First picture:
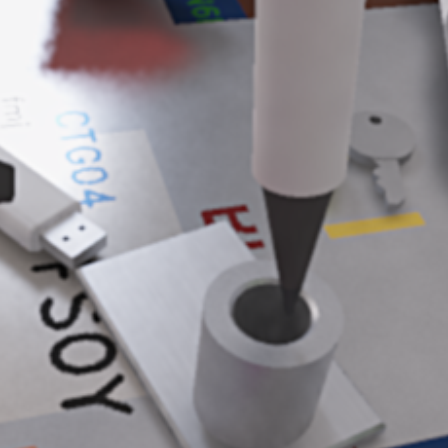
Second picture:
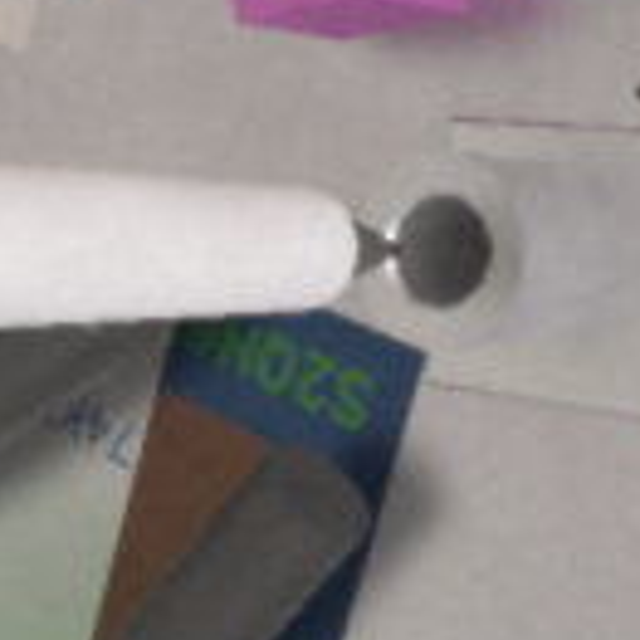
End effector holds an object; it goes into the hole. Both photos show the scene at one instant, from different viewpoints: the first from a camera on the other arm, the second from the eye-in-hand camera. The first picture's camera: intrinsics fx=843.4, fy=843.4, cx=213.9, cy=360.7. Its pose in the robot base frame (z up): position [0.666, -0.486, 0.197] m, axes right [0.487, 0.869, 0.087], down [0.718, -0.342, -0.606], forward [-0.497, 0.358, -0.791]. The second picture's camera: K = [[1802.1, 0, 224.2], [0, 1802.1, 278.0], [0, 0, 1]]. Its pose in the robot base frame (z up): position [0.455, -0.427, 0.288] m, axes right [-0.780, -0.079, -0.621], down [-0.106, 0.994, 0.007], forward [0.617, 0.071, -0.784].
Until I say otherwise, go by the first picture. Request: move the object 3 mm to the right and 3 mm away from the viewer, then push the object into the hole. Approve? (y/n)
No. That move goes the wrong way. Tilt the object's rear end 7° to the right and 7° toward the viewer, pivoting on its leading end. Move the object 3 mm to the left and 3 mm away from the viewer. Then push it straight in.
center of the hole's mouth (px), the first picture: (273, 310)
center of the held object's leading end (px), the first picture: (289, 313)
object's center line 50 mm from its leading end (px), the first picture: (306, 50)
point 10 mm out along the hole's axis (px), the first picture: (281, 274)
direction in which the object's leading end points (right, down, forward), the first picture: [0.01, 0.72, 0.70]
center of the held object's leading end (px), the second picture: (397, 249)
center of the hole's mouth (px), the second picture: (437, 250)
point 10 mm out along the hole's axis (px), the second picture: (397, 250)
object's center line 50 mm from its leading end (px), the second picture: (223, 247)
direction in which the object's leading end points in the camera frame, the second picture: [0.47, -0.01, 0.88]
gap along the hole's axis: 4 mm
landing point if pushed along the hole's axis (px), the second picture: (411, 249)
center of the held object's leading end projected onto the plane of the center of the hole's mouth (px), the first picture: (286, 325)

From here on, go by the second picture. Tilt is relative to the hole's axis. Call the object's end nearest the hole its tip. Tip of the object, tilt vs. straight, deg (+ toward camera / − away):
-10°
